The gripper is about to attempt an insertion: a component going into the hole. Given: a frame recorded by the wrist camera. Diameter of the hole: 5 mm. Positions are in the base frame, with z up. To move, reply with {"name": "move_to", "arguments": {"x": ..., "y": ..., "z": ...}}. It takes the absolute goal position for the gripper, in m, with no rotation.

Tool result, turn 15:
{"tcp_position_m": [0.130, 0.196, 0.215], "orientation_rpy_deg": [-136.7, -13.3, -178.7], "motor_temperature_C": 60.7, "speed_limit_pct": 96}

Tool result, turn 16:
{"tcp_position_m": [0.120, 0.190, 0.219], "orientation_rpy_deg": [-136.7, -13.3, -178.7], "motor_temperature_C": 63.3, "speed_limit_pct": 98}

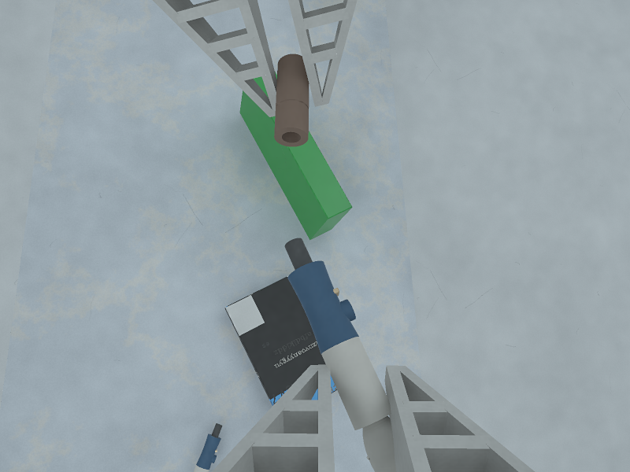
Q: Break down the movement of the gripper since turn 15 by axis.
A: [-0.010, -0.006, 0.004]
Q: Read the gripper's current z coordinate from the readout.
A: 0.219 m
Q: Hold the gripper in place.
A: {"name": "move_to", "arguments": {"x": 0.120, "y": 0.190, "z": 0.219}}
